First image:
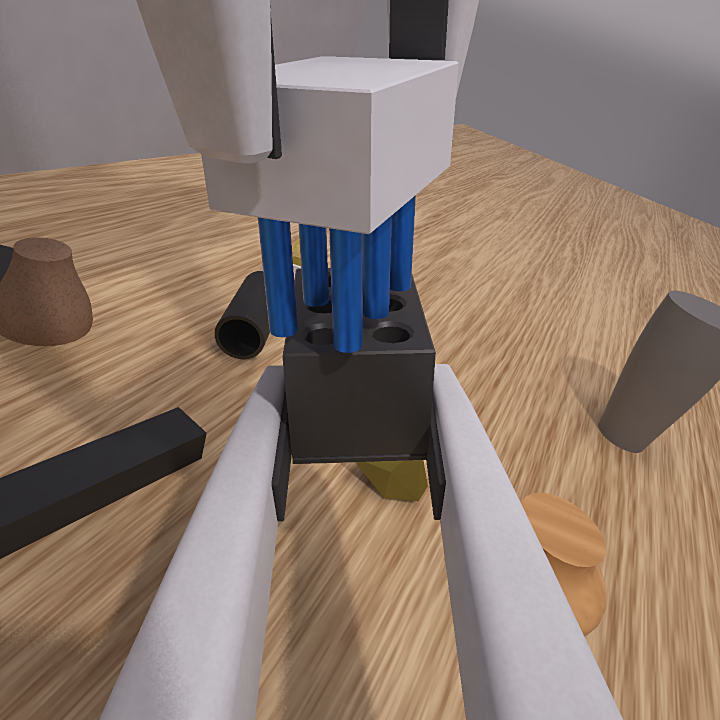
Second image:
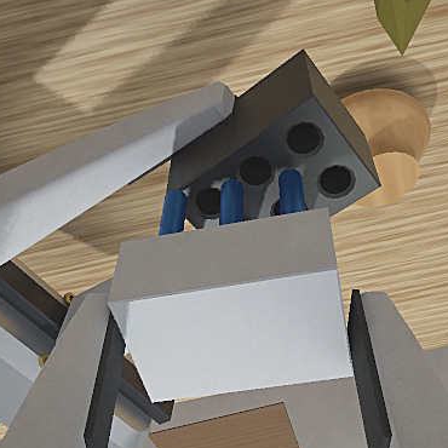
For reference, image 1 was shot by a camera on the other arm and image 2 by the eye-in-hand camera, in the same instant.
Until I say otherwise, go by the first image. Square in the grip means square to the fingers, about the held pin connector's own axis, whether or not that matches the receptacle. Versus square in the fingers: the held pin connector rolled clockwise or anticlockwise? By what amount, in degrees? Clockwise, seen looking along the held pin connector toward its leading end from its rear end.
anticlockwise, 12°

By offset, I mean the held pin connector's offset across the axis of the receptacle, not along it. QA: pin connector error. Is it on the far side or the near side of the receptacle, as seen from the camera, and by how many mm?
Near side, 7.7 mm

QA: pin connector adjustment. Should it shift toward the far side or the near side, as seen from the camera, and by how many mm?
Far side, 7.7 mm

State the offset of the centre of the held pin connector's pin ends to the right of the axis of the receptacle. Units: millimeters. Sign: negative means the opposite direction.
-2.0

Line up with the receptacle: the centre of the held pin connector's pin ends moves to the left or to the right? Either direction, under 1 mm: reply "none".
right

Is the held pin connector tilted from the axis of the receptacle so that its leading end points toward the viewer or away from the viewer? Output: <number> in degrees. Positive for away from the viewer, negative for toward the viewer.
1

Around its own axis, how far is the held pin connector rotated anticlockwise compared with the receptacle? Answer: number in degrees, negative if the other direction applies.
-26

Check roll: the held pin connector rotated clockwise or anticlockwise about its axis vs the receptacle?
clockwise
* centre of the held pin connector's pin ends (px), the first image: (345, 306)
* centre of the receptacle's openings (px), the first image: (355, 303)
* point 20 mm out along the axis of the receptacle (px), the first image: (354, 202)
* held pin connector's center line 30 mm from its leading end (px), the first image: (342, 132)
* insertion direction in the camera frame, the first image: [0.01, 0.85, 0.53]
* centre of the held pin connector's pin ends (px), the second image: (238, 212)
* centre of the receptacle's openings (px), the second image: (272, 192)
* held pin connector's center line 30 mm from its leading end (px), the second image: (236, 307)
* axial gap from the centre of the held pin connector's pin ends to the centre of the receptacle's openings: 3.1 mm
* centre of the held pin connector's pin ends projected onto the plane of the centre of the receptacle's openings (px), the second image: (238, 205)
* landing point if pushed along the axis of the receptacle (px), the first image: (345, 321)
